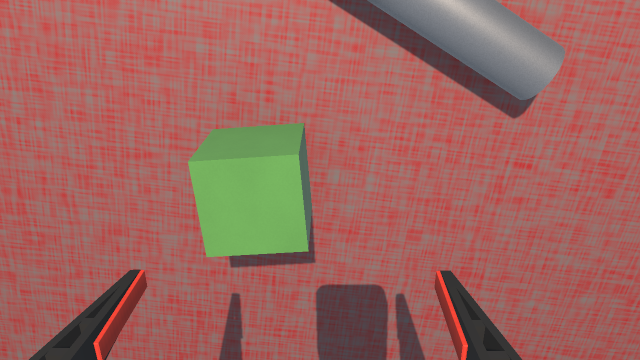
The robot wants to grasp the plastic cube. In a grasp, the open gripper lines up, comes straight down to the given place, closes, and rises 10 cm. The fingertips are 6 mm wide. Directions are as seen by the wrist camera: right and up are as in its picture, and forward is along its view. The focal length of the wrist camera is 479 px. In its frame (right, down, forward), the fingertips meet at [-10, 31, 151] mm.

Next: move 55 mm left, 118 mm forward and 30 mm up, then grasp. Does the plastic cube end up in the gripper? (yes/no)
no
